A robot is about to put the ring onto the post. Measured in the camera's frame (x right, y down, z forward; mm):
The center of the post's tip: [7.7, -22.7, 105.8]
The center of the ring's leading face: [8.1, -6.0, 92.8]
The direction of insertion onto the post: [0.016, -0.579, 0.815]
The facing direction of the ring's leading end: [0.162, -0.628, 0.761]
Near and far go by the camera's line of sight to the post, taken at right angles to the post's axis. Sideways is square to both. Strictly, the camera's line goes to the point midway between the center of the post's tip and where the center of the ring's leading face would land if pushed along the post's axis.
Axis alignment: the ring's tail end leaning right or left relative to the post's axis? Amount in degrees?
left, 9°

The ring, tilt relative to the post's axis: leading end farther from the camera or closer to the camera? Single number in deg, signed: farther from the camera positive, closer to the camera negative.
-3

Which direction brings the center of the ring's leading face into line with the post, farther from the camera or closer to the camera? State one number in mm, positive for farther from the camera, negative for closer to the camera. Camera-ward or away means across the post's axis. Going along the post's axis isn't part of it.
-6
